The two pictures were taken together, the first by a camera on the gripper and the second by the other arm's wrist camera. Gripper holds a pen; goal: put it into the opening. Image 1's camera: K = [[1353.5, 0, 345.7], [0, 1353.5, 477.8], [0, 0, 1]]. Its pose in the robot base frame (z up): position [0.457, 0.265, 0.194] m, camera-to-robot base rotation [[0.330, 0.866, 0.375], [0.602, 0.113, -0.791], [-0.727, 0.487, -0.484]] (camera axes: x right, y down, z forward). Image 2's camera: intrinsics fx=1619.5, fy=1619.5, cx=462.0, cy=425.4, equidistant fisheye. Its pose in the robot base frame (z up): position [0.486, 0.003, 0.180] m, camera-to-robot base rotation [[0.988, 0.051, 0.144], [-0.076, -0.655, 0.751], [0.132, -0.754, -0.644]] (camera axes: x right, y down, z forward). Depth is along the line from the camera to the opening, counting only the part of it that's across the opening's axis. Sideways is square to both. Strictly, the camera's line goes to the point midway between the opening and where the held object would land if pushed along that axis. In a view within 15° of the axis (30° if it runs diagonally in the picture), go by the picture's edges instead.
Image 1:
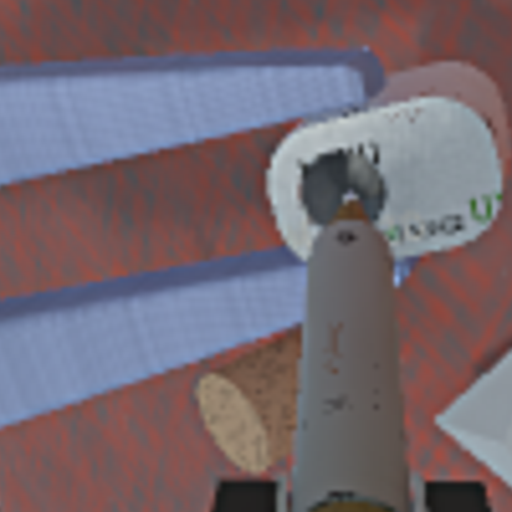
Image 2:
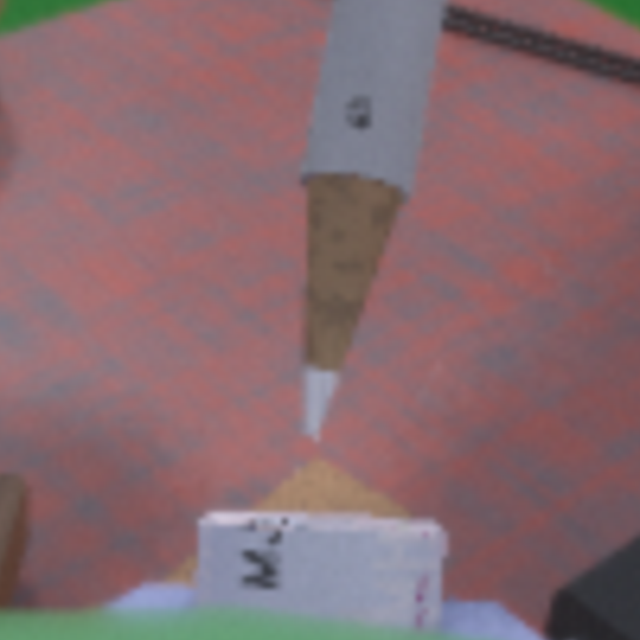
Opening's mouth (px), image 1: (342, 194)
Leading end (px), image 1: (350, 196)
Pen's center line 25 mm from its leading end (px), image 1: (350, 265)
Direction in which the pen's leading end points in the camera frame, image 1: [0.00, -0.52, 0.86]
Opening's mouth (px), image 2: (318, 524)
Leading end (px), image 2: (311, 435)
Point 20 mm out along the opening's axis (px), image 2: (329, 299)
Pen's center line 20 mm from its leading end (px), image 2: (348, 224)
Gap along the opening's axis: 7.8 mm
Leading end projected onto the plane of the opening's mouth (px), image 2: (307, 522)
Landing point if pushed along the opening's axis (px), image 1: (358, 182)
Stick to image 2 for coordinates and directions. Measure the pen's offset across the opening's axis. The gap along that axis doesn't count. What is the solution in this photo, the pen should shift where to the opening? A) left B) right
B
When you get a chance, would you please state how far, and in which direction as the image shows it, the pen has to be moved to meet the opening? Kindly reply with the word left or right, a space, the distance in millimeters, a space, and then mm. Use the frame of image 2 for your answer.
right 1.0 mm
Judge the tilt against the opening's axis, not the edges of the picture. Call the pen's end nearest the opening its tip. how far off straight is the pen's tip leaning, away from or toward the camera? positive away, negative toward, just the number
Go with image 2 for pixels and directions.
-6°
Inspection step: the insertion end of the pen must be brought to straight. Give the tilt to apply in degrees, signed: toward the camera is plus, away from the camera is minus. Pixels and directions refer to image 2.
-6°
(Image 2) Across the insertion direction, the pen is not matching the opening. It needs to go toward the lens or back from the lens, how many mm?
Toward the lens, 2.6 mm.
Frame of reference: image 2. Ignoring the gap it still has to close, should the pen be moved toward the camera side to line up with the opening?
Yes
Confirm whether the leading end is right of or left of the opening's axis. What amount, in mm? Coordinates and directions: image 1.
1.1 mm right
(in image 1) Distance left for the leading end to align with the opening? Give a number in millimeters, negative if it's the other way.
1.1
